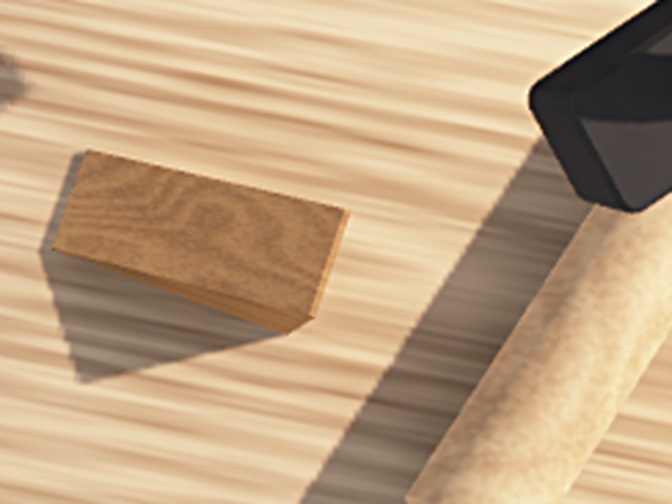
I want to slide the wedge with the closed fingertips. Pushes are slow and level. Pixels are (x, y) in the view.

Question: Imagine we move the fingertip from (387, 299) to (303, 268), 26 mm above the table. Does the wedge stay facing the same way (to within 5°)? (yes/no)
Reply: yes
